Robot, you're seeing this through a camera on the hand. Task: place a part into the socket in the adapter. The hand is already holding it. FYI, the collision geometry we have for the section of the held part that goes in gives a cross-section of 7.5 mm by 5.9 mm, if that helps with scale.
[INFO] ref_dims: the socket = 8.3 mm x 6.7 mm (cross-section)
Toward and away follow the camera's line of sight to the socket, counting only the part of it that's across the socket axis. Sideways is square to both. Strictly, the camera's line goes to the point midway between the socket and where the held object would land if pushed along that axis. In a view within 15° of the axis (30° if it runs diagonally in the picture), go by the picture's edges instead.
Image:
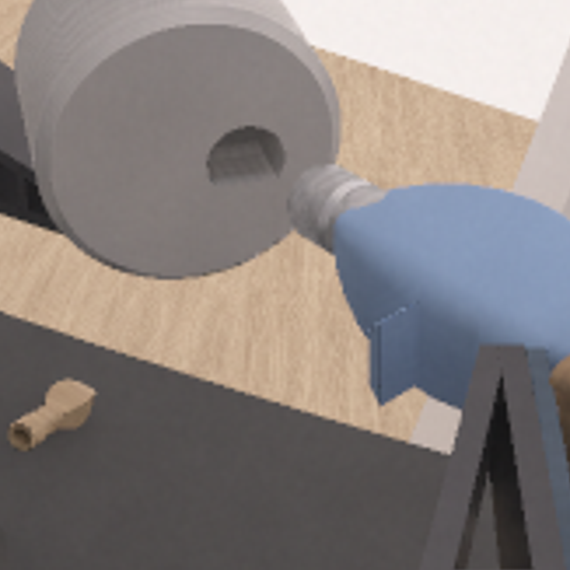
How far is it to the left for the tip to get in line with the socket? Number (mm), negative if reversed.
4.2

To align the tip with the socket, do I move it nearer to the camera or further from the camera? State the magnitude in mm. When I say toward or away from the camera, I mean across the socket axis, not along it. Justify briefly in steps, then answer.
Tip at (311, 195), socket at (246, 162)
Gap along the axis ≈ 13.0 mm
Pushed straight in, it lands at (276, 130)
Its miss has a component of 14.3 px nearer to the camera
Scale that way ≈ 8.24 px/mm
Offset = 14.3 / 8.24 = 1.7 mm
So: 1.7 mm further

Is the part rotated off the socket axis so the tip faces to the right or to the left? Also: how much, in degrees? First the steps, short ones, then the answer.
Tip at (311, 195)
30 mm back along its center line: (549, 335)
If it were straight, that would be at (420, 394)
The difference has a component of 145.3 px to the right
At about 12.7 px/mm, that's 145.3 / 12.7 = 11.4 mm
Its rear end leans asin(11.4 / 30) = 22° that way, so its tip points to the left
So: 22° left
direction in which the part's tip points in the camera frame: [-0.64, -0.32, 0.70]
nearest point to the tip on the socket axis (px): (278, 229)
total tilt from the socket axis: 23°
